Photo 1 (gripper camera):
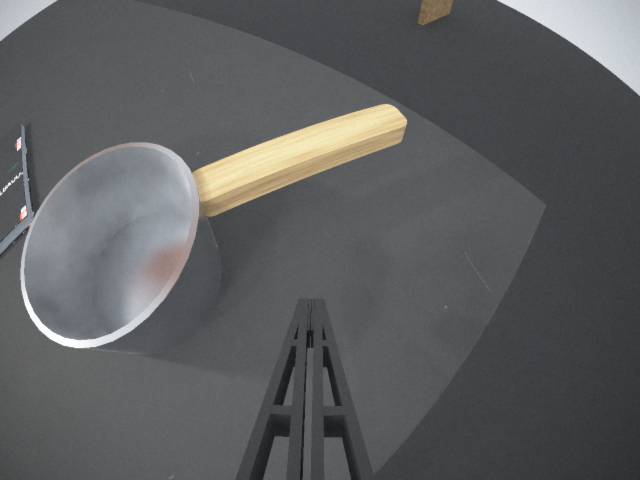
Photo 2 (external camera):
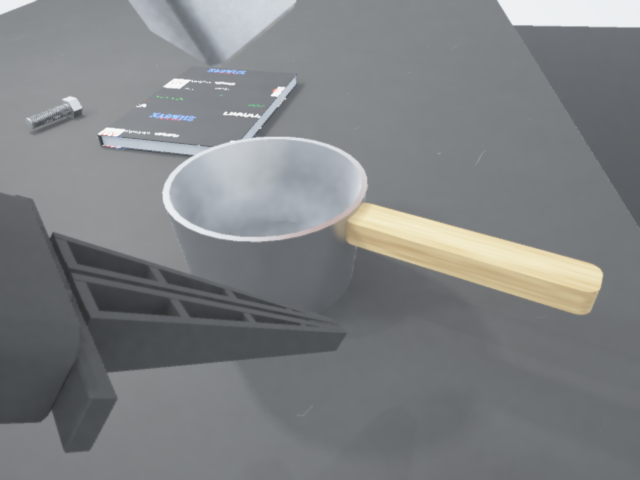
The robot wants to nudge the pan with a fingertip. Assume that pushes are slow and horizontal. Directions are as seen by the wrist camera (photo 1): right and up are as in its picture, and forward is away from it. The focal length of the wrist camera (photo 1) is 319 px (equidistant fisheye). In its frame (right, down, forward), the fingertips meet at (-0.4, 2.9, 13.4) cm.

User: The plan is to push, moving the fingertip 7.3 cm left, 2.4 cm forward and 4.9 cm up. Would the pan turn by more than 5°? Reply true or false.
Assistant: true
